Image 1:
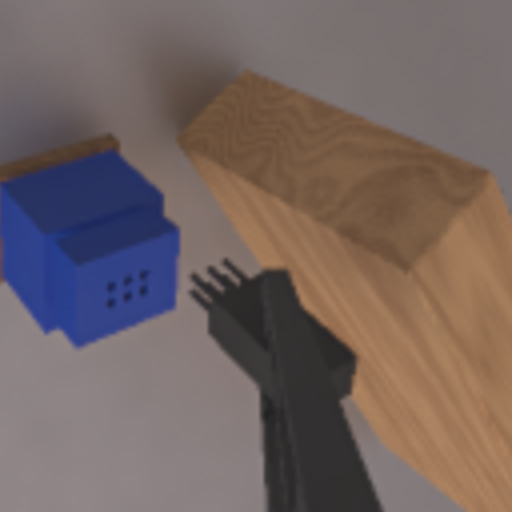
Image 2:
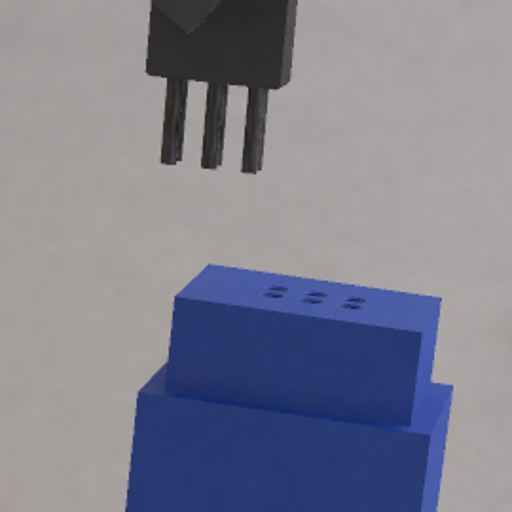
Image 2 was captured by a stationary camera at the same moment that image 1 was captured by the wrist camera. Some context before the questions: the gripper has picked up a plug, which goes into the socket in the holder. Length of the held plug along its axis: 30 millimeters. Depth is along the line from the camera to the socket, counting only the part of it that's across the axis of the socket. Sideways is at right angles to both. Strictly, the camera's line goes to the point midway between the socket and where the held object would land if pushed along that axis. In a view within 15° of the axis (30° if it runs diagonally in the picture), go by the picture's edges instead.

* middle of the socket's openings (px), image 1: (128, 288)
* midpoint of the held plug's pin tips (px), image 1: (208, 276)
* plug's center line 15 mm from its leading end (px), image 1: (263, 329)
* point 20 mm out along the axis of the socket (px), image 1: (191, 356)
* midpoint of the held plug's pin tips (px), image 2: (211, 166)
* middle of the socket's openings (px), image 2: (312, 297)
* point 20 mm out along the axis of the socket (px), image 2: (338, 73)
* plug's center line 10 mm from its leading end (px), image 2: (221, 49)
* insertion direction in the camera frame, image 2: [-0.13, 0.96, 0.26]
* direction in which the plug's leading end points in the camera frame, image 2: [-0.11, 0.97, 0.23]
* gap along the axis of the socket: 11.3 mm
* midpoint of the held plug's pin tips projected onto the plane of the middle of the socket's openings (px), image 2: (197, 294)
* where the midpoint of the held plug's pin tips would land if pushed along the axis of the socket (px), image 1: (172, 242)

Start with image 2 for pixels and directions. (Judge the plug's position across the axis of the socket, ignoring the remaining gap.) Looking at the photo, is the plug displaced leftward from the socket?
Yes

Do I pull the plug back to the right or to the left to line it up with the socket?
right

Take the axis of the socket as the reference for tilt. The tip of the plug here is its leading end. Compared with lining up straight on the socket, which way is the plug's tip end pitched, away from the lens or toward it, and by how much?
Toward the lens, 2°

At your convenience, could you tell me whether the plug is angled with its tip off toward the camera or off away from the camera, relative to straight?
Toward

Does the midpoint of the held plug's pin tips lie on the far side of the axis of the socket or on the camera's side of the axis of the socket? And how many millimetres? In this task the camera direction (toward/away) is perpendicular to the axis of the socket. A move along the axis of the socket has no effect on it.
camera's side, 5.5 mm
